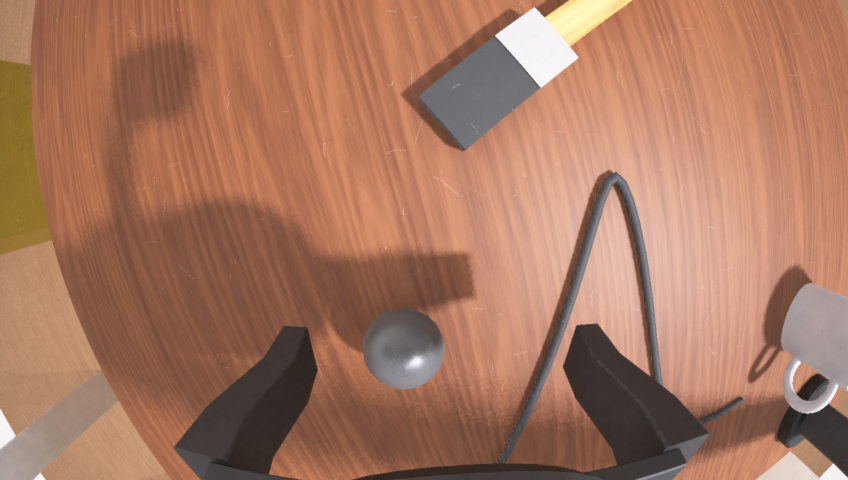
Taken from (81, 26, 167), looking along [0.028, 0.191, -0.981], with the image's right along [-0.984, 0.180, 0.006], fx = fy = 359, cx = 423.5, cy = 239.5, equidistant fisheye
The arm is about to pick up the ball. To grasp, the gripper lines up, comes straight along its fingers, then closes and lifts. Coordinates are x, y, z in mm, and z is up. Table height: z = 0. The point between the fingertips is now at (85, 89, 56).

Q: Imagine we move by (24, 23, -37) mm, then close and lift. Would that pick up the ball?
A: Yes.

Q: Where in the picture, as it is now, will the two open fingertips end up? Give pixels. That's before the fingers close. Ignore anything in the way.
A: (301, 361) and (495, 364)
